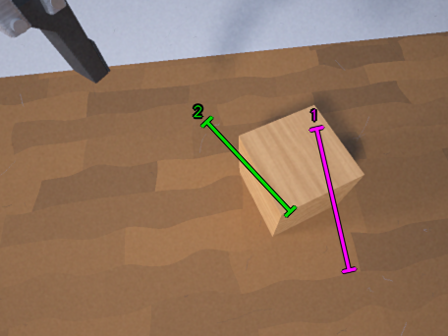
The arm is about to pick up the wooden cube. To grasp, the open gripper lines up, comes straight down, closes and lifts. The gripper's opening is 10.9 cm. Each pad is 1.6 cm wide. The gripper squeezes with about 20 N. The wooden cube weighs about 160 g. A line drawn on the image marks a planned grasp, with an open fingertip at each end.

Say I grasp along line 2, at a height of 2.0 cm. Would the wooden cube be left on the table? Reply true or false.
true
